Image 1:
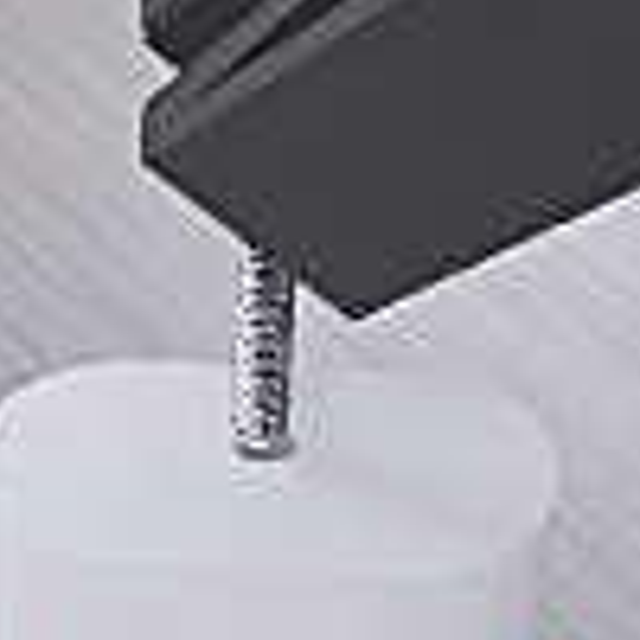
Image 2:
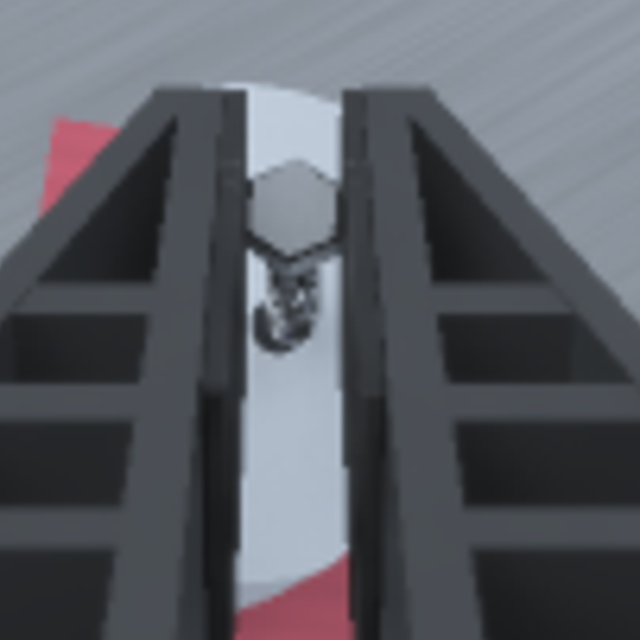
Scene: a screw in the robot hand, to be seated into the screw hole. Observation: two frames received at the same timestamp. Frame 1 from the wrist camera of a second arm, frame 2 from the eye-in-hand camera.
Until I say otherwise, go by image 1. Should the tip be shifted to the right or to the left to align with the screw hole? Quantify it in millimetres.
0.3 mm right
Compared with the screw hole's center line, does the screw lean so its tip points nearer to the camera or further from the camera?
Further
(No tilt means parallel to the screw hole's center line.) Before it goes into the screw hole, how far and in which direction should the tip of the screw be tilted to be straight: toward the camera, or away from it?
11° toward the camera
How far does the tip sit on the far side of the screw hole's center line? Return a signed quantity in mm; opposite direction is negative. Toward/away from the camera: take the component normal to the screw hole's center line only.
+0.9
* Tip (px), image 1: (260, 429)
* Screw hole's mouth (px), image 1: (266, 445)
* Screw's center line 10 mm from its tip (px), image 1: (266, 279)
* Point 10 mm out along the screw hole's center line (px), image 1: (272, 273)
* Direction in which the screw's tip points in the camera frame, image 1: [0.04, 0.69, 0.73]
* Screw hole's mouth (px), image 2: (277, 326)
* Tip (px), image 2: (293, 320)
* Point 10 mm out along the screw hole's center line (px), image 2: (311, 285)
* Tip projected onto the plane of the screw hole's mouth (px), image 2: (291, 321)
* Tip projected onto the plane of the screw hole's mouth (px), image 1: (259, 436)
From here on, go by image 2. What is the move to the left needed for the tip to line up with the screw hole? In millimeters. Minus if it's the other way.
+0.9
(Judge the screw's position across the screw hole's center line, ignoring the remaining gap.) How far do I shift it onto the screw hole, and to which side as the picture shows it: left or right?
0.9 mm to the left
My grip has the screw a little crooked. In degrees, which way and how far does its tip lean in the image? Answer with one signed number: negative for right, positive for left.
-11°
